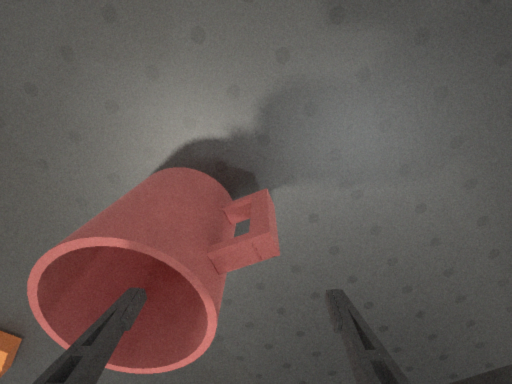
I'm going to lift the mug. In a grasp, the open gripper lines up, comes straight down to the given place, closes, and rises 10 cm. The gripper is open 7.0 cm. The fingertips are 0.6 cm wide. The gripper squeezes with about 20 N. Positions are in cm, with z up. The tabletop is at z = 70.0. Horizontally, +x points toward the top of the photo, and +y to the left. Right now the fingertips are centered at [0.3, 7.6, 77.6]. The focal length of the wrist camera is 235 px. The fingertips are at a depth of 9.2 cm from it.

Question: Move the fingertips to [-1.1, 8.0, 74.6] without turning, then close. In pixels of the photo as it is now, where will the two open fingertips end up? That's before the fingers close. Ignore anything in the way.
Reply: [168, 268] and [299, 269]

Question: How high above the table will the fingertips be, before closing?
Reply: 4.6 cm

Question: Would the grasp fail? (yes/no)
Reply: no

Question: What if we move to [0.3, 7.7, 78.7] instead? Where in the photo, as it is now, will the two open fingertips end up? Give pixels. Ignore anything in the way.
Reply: [131, 316] and [330, 318]

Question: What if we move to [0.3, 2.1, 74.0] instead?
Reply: [280, 241] and [413, 241]

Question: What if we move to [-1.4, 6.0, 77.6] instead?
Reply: [192, 324] and [359, 326]

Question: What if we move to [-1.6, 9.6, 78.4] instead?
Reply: [95, 343] and [272, 345]

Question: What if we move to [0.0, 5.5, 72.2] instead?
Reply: [220, 227] and [336, 227]

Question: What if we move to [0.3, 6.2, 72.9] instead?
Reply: [207, 229] and [328, 229]

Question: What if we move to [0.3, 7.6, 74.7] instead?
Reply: [172, 248] and [310, 249]

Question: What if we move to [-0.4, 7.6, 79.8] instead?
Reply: [120, 362] and [340, 366]
